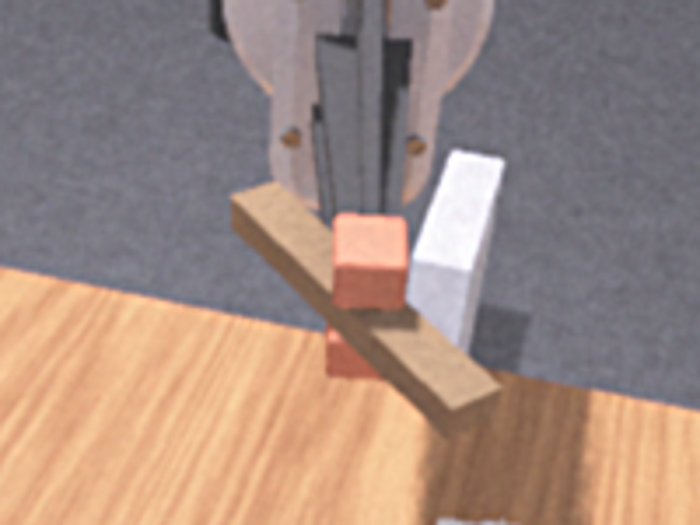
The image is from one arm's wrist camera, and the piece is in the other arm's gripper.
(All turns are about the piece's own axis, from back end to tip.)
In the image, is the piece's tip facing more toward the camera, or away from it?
Toward
